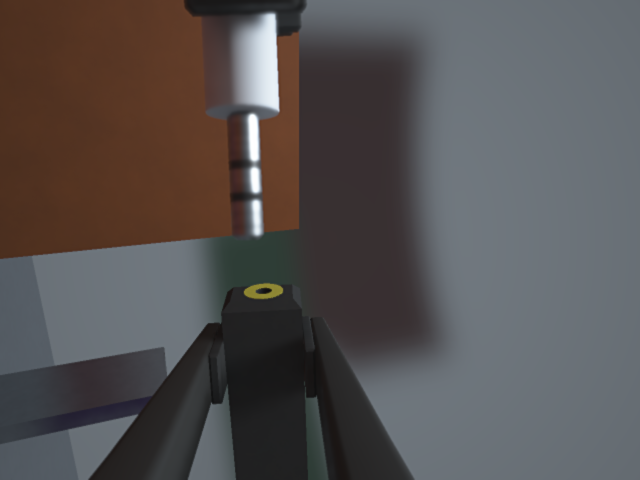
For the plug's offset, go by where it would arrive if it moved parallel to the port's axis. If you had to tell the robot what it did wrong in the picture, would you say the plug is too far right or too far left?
I'd say it's too far left.
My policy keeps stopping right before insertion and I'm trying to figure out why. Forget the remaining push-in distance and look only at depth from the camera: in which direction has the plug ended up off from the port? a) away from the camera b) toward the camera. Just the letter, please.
b
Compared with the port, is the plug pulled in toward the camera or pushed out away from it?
Pulled in
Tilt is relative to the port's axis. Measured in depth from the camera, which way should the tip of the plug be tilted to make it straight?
Away from the camera
